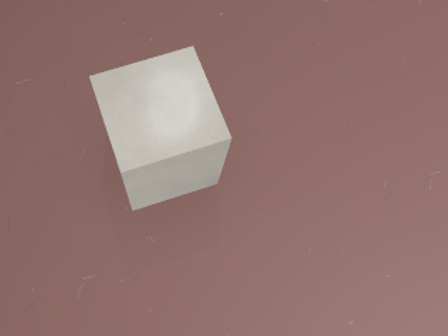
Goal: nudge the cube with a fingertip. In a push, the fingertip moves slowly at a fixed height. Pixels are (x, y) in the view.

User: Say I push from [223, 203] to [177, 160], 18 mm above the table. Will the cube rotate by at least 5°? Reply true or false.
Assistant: false
